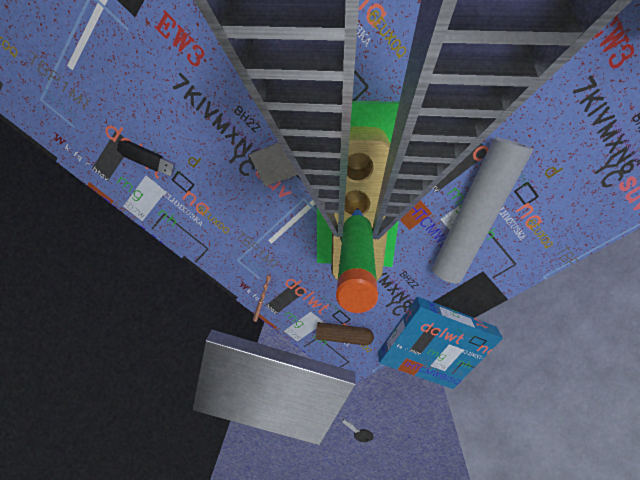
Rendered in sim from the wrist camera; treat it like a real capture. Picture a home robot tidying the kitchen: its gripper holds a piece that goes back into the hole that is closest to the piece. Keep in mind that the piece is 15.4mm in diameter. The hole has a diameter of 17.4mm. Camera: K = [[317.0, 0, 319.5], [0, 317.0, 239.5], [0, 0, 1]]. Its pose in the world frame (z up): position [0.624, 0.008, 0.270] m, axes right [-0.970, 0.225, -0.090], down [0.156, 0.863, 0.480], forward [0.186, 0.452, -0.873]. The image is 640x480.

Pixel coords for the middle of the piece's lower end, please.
[357, 209]
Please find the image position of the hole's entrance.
[355, 204]
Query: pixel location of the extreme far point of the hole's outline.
[355, 216]
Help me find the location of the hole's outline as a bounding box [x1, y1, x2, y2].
[342, 191, 368, 215]
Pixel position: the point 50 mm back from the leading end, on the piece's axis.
[357, 245]
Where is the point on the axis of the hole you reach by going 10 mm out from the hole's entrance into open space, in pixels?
[355, 210]
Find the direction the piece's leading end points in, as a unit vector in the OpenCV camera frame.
[0.11, -0.44, 0.89]
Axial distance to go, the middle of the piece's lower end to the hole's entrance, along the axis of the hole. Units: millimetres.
14.1 mm
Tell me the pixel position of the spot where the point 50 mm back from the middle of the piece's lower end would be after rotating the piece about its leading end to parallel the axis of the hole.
[359, 249]
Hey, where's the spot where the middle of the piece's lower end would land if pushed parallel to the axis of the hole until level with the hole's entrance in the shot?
[357, 200]
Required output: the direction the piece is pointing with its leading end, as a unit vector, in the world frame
[-0.01, 0.05, -1.00]
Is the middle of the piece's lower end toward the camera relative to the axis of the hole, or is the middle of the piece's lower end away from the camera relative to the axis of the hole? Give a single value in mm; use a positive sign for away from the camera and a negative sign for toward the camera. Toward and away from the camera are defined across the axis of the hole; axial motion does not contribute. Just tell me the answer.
-2.4
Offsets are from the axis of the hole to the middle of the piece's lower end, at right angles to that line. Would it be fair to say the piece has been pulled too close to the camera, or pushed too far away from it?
pulled
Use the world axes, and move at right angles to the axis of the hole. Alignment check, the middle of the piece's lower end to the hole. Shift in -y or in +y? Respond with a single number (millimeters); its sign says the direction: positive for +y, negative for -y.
+2.2
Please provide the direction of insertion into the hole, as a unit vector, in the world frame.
[0.00, 0.00, -1.00]
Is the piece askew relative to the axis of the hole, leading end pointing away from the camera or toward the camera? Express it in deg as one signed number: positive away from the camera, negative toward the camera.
+3
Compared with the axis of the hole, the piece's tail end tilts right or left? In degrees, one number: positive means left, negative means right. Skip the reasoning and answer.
+1
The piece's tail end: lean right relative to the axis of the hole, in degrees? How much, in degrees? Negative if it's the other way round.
-1
